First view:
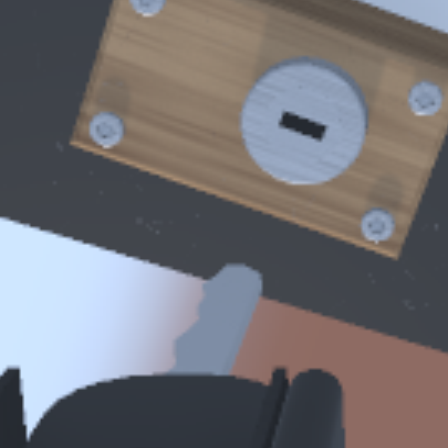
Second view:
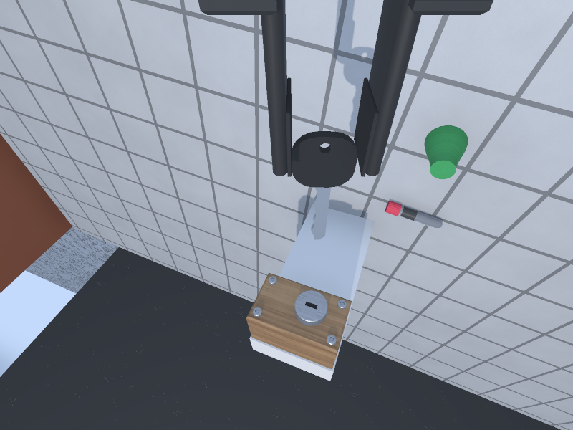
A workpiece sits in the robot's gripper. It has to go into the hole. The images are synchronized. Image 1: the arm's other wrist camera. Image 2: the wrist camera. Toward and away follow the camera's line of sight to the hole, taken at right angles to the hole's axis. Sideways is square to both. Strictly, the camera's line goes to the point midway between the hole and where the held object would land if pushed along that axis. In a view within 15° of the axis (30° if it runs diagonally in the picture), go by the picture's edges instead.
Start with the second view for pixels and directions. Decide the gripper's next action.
Turn the workpiece 21 degrees clockwise, as seen from its back end. Shift the workpiece 0.6 mm to the far side. Then slide it straight in.
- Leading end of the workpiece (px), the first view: [235, 273]
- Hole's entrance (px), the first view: [302, 125]
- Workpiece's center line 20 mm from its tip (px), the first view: [206, 337]
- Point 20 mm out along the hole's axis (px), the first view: [288, 157]
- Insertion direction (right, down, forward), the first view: [0.00, -0.31, 0.95]
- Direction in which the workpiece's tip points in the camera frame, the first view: [0.00, -0.31, 0.95]
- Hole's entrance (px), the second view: [311, 305]
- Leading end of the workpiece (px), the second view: [316, 238]
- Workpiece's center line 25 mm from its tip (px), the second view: [320, 199]
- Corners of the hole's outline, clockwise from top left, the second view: [306, 301], [317, 305], [316, 309], [304, 305]
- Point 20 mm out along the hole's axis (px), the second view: [312, 290]
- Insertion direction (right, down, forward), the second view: [0.00, 0.65, 0.76]
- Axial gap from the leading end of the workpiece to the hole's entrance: 70.9 mm
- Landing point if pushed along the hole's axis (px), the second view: [310, 306]
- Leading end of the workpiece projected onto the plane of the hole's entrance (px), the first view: [301, 128]
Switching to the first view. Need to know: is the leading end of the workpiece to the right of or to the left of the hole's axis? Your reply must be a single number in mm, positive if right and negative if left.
0.0
